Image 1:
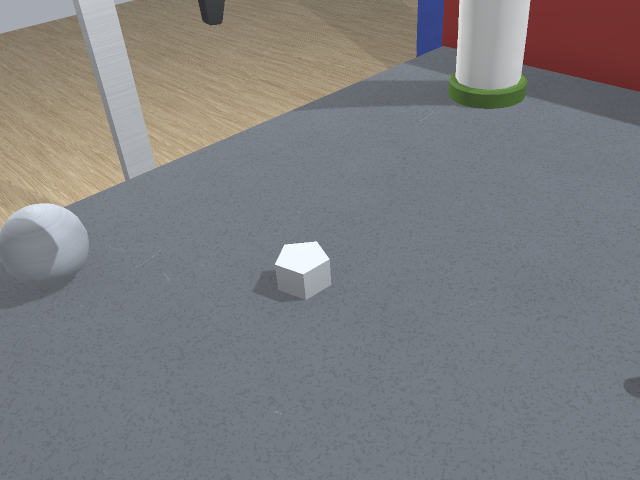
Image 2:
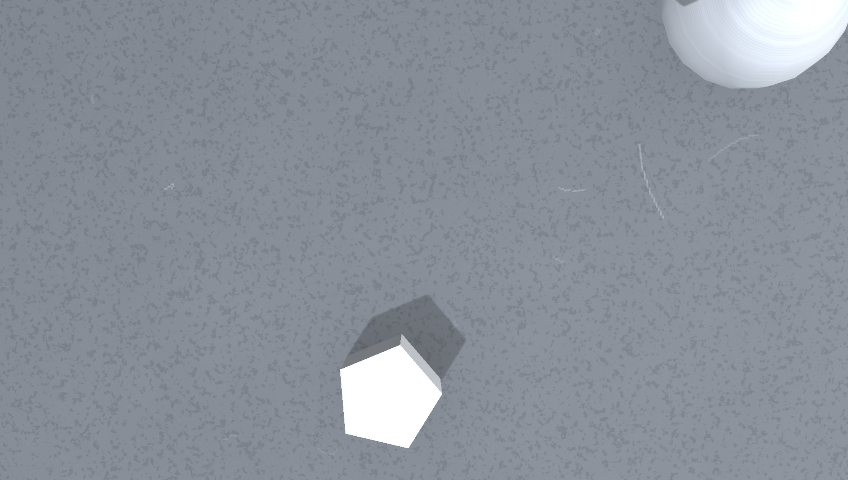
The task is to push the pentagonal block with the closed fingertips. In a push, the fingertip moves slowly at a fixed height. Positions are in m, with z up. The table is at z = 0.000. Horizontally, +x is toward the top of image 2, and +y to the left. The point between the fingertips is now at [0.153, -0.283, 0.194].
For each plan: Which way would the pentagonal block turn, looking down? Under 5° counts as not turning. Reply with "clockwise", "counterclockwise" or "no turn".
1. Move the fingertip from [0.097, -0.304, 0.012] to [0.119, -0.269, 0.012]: no turn
